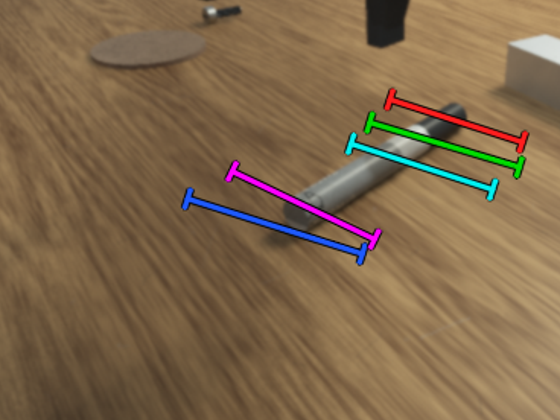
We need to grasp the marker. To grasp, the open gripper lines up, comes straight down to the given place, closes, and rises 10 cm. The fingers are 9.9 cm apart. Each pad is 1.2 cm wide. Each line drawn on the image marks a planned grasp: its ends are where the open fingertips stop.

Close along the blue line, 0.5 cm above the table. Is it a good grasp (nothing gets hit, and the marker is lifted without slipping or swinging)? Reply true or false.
false
